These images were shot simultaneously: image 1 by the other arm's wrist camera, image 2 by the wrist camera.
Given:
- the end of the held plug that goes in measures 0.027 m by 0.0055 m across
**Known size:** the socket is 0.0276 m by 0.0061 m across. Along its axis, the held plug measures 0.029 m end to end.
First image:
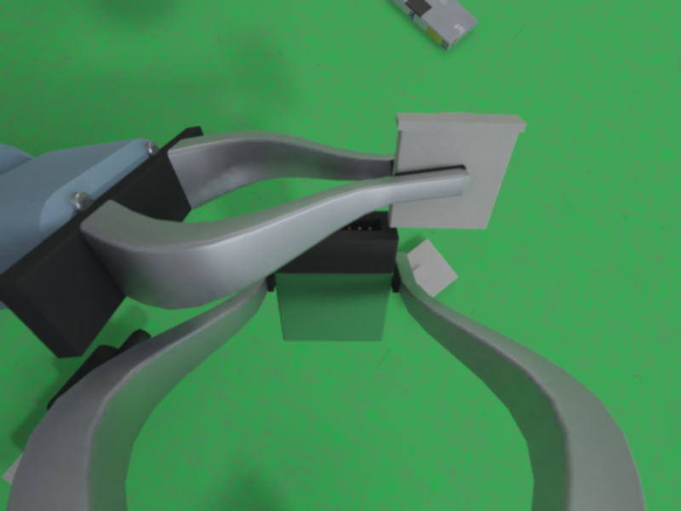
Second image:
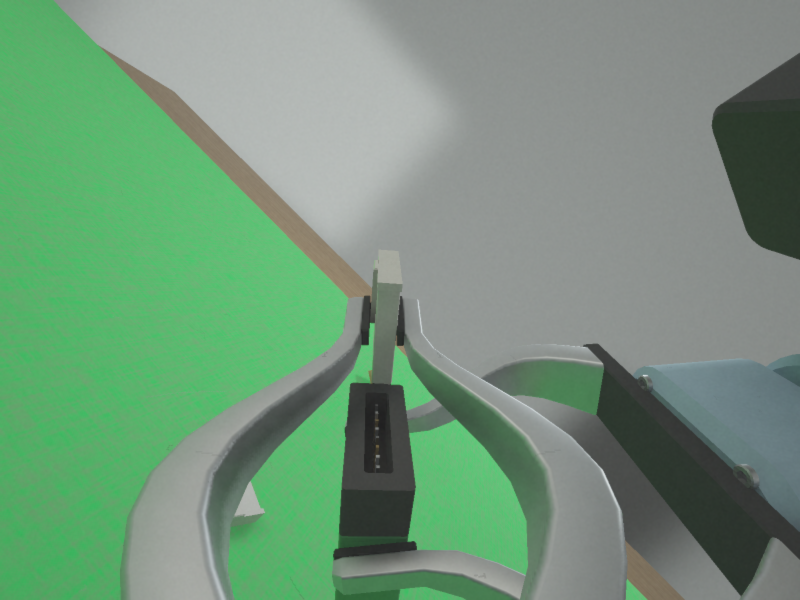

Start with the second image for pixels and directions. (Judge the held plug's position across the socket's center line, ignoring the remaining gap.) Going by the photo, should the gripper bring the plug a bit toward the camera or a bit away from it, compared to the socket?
A bit toward the camera, 29 mm.

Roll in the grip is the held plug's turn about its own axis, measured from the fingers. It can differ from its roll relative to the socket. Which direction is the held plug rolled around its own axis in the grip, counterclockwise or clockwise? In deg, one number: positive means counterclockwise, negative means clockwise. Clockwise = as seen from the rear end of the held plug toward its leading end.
0
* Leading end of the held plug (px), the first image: (435, 223)
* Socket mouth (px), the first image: (333, 224)
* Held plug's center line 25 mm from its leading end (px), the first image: (455, 136)
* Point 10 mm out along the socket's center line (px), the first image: (334, 193)
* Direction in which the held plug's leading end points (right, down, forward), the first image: [-0.01, 0.77, 0.64]
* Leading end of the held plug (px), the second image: (381, 358)
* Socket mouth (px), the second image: (377, 427)
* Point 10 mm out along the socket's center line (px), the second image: (381, 391)
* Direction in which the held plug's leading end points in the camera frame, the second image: [-0.09, 0.92, 0.38]
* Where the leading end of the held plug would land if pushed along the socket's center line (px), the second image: (381, 363)
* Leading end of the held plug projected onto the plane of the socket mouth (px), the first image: (434, 228)

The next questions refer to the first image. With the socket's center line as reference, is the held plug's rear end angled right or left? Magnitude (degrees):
Left, 1°
